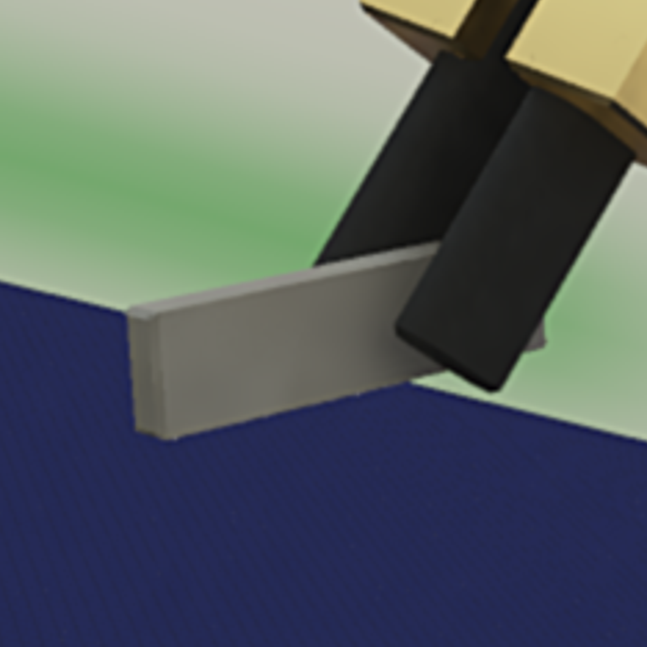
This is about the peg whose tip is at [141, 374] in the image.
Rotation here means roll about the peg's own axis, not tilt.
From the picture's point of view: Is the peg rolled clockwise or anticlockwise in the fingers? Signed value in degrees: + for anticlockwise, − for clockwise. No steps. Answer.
+11.5
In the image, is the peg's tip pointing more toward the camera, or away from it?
Toward
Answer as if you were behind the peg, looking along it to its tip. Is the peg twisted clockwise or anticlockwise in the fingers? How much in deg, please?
Clockwise, 11.5°
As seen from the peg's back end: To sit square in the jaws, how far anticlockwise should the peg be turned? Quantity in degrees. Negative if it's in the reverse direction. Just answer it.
+11.5
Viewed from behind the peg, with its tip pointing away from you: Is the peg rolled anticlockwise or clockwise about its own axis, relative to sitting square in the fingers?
Clockwise
